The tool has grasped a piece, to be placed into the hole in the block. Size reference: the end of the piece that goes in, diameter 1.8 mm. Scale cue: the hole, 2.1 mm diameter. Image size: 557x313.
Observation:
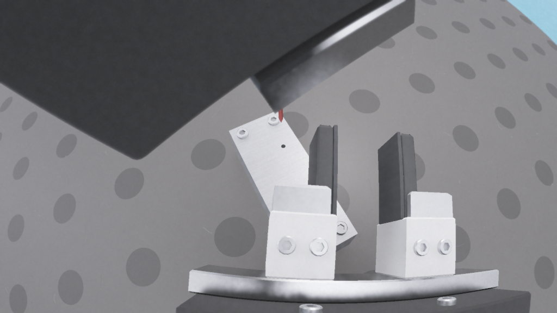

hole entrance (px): (283, 146)
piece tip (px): (281, 122)
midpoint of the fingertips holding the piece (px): (280, 66)
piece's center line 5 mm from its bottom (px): (280, 114)
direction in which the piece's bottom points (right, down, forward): [0.04, 0.51, 0.86]
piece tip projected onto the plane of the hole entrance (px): (282, 149)
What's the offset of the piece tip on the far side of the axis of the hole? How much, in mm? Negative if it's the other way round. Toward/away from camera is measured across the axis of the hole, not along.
-1.8
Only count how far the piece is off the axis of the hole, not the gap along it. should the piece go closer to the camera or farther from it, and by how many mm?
farther from the camera, 1.8 mm
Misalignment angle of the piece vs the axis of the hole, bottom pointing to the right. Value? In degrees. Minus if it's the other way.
0
